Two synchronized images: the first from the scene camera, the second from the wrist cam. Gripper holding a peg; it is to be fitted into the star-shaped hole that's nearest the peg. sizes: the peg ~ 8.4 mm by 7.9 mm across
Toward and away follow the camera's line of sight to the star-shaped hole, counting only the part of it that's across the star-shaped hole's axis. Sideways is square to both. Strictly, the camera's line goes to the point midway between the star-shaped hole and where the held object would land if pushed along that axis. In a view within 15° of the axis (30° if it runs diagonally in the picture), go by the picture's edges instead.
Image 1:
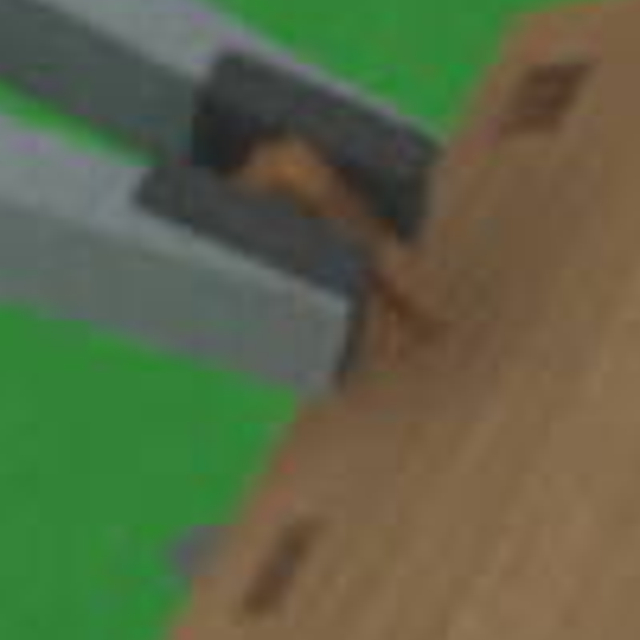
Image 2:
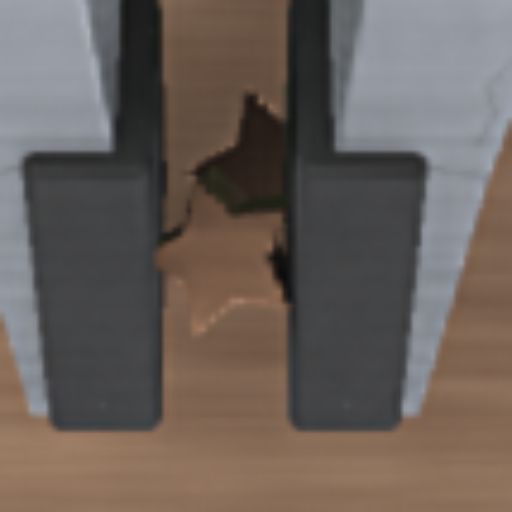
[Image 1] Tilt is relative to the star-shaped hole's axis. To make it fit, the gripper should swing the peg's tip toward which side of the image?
Left
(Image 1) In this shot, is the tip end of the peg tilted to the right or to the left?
It's tilted to the right.
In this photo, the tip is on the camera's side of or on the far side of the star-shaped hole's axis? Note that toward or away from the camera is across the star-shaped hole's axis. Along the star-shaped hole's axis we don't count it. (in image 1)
Camera's side
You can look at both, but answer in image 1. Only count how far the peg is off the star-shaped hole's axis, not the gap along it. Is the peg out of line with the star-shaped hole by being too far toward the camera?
Yes
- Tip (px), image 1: [418, 326]
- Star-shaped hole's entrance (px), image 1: [414, 326]
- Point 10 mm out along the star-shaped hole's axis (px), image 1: [352, 258]
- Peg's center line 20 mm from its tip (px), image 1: [288, 194]
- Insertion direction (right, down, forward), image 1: [0.51, 0.68, 0.52]
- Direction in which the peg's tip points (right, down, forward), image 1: [0.52, 0.66, 0.55]
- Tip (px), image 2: [236, 233]
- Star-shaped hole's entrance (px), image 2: [273, 172]
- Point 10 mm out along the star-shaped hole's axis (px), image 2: [277, 176]
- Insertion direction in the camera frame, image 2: [0.00, -0.09, 1.00]
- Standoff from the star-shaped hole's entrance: 2.2 mm
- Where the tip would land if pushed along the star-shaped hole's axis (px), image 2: [235, 231]
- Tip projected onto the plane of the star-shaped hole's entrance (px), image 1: [431, 341]
